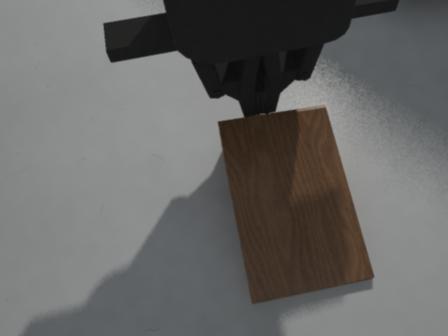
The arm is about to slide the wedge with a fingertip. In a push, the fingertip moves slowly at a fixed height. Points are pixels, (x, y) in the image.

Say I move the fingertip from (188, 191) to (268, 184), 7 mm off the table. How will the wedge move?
It slides along with almost no turn.
